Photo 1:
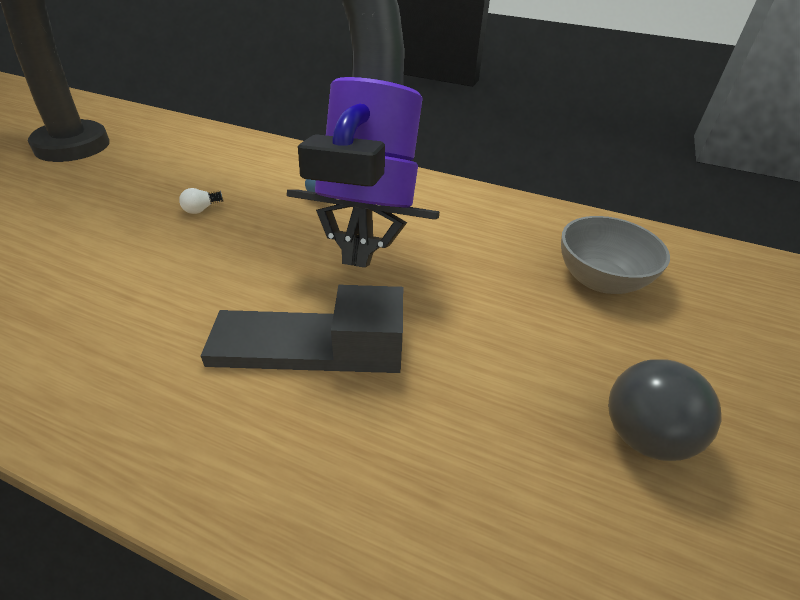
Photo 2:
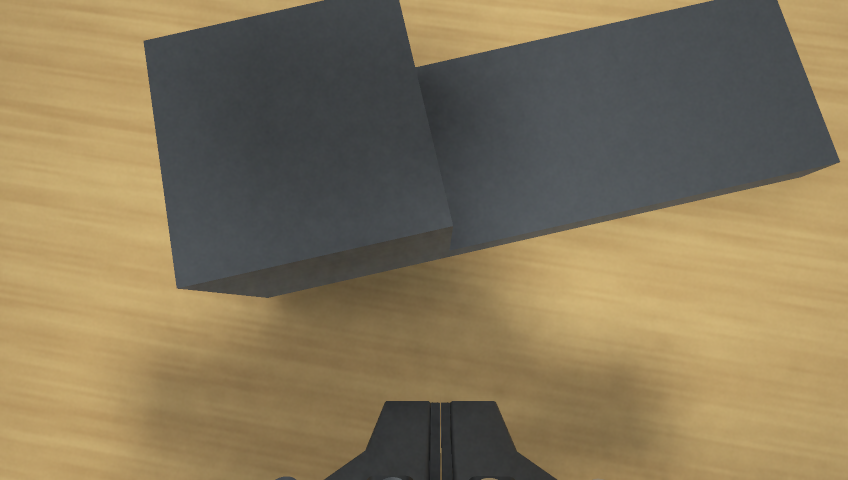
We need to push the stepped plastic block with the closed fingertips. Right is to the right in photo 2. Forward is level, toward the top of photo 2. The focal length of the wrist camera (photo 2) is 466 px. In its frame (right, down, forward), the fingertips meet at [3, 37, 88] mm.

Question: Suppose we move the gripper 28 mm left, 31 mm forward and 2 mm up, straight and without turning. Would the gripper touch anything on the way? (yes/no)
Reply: yes

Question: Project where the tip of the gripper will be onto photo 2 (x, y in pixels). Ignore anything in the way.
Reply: [300, 275]
